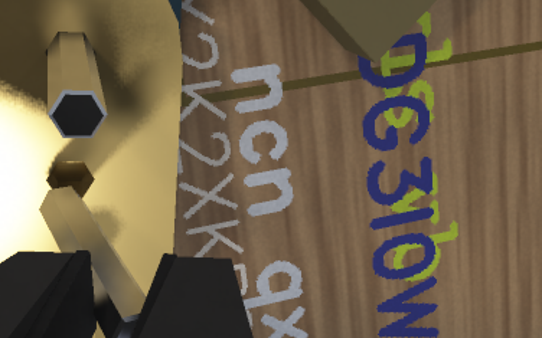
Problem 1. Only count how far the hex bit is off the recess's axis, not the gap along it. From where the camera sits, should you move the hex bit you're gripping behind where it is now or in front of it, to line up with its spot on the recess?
In front
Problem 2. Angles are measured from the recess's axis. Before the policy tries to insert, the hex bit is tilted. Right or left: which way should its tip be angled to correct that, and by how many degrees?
Right, 12 degrees
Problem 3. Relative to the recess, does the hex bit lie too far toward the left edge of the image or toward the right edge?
It lies too far toward the left edge.
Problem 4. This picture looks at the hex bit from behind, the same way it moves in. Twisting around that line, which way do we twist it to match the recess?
Clockwise.
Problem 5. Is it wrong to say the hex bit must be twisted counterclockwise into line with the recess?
Yes
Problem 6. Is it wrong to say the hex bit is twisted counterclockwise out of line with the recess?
No
